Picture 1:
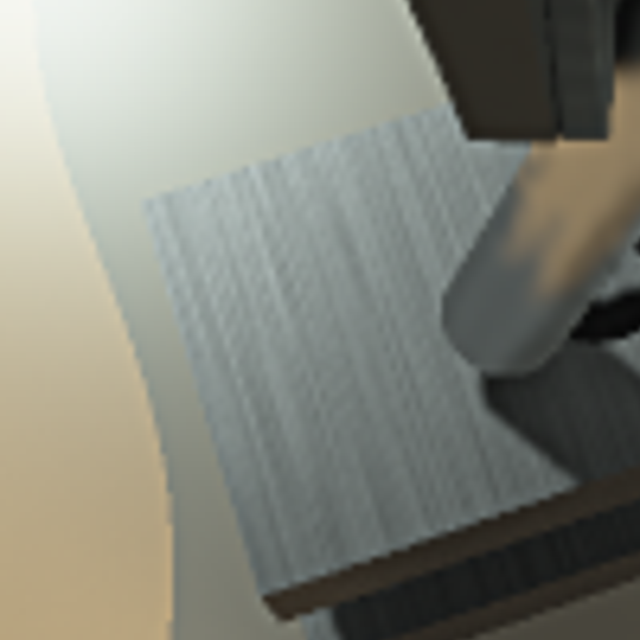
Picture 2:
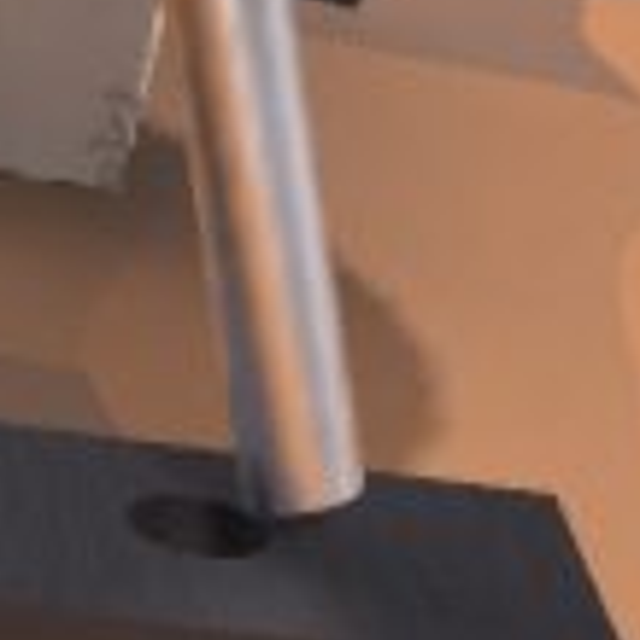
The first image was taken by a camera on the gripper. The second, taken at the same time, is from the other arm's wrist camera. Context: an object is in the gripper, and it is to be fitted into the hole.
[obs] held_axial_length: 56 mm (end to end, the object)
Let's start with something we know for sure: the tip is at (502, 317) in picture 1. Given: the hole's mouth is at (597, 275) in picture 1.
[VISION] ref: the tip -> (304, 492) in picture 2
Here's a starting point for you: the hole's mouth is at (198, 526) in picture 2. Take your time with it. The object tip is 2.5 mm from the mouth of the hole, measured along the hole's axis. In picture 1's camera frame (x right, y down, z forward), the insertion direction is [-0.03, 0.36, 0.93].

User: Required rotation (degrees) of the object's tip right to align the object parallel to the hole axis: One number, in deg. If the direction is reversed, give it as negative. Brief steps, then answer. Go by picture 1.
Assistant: Tip at (502, 317)
20 mm back along its center line: (596, 177)
If it were straight, that would be at (455, 172)
The difference has a component of 134.9 px right
At about 19.02 px/mm, that's 134.9 / 19.02 = 7.1 mm
Its rear end leans asin(7.1 / 20) = 21° that way, so its tip points left
Answer: 21
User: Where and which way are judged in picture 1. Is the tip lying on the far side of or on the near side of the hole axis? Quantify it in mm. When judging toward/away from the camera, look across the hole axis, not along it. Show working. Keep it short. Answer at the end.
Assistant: Picture 1: tip at (502, 317), hole at (597, 275)
Picture 2: tip at (304, 492), hole at (198, 526)
Let g be the gap along the axis, d the offset away from picture 1's camera, and s the offset to the right in picture 1
s ≈ -6.2 mm
In picture 1 it looks -1.3 mm out along the axis: 0.41 g + 0.91 d + 0.05 s = -1.3
In picture 2 it looks 3.4 mm out along the axis: 0.92 g - 0.39 d - 0.05 s = 3.4
Solving: g = 2.4 mm, d = -2.2 mm
Answer: 2.2 mm to the near side
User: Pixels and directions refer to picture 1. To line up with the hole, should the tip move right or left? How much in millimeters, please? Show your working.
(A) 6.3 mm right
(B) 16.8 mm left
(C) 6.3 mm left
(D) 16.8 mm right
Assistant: Tip at (502, 317), hole at (597, 275)
Gap along the axis ≈ 2.5 mm
Pushed straight in, it lands at (507, 332)
Its miss has a component of 102.1 px left
Scale that way ≈ 16.33 px/mm
Offset = 102.1 / 16.33 = 6.3 mm
Answer: A
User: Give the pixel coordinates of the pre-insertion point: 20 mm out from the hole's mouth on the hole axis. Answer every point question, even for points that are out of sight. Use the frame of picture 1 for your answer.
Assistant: (565, 128)
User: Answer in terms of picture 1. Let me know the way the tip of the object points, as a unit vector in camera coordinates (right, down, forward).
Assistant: [-0.39, 0.35, 0.85]
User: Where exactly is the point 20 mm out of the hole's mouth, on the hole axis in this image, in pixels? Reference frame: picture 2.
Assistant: (268, 225)
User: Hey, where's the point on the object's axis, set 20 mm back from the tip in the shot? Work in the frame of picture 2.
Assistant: (256, 184)
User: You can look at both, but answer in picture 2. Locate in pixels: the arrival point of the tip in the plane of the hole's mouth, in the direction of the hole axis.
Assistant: (295, 527)
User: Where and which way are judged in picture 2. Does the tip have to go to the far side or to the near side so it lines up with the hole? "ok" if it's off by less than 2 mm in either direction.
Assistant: Near side
